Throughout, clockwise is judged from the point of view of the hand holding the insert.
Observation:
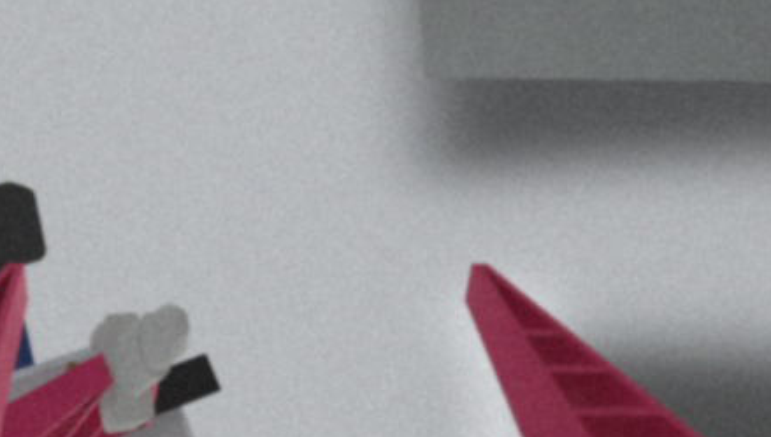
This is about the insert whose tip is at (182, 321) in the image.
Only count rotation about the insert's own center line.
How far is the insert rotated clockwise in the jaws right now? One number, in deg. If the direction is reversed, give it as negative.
-13
